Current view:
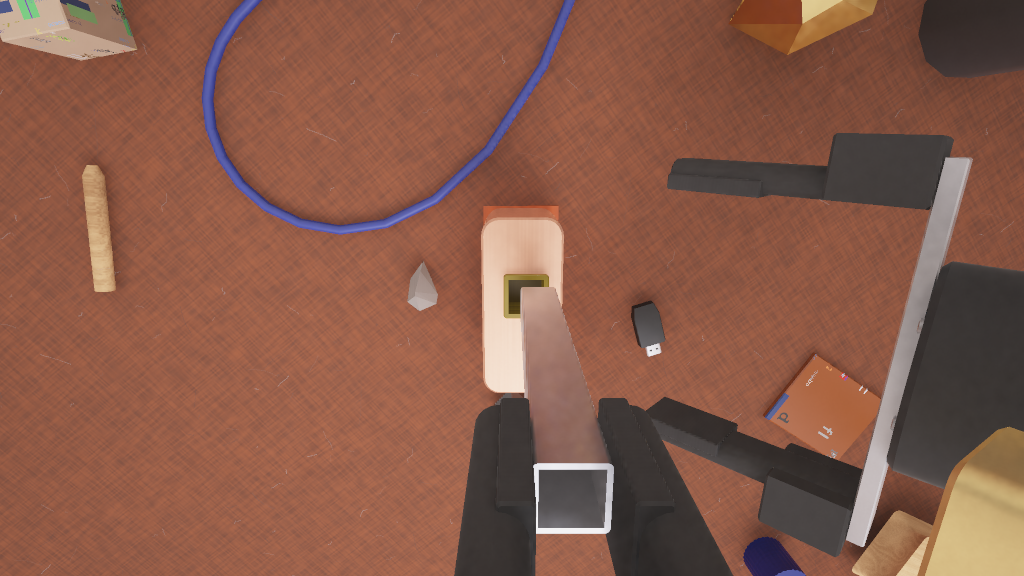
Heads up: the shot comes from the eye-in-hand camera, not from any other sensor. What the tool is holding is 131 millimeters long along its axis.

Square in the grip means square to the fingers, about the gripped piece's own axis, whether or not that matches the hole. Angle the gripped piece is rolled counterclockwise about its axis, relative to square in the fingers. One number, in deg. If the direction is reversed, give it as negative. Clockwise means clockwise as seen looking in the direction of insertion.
0
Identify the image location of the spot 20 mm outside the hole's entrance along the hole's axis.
(527, 309)
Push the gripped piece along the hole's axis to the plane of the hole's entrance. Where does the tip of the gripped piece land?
(536, 296)
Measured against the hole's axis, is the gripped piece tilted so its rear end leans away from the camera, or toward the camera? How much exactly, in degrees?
0°
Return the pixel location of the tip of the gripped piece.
(538, 303)
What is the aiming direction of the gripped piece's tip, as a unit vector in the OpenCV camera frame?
[0.00, -0.25, 0.97]
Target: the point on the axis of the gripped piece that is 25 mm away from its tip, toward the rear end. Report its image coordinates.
(541, 322)
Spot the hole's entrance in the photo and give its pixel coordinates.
(526, 297)
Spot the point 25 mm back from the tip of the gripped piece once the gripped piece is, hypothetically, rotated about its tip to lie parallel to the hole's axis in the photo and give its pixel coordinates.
(541, 322)
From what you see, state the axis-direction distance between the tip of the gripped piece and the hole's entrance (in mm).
11.9 mm
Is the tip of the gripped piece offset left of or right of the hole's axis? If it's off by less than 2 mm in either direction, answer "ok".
right
